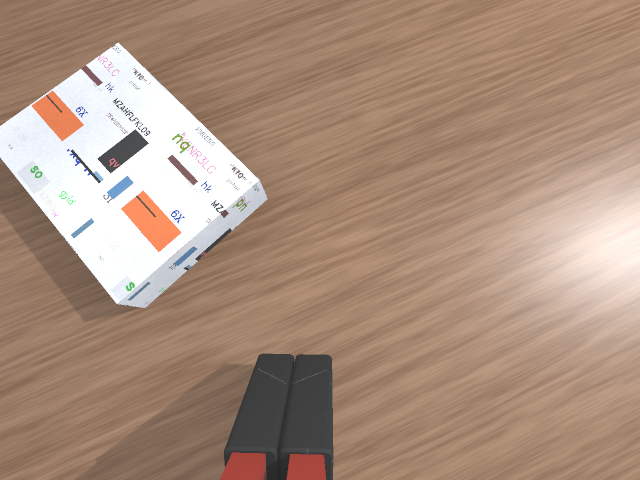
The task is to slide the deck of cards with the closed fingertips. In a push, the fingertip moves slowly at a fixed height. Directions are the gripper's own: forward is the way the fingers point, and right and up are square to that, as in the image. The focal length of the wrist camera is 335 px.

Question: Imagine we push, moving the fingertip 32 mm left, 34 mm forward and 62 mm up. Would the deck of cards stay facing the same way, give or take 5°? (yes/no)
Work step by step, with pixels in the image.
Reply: The push goes from [295, 381] to [216, 173].
In the image, it goes mostly up.
The center of mass is at [131, 169].
The push's line passes right of the center of mass.
Pushing up, right of the center of mass, turns it counterclockwise.
Answer: no

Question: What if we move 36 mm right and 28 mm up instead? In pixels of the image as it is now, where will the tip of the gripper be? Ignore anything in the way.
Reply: [418, 300]

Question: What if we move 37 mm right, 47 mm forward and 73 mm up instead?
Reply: [397, 145]

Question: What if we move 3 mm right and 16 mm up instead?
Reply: [305, 334]

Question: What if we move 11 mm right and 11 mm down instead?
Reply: [330, 412]
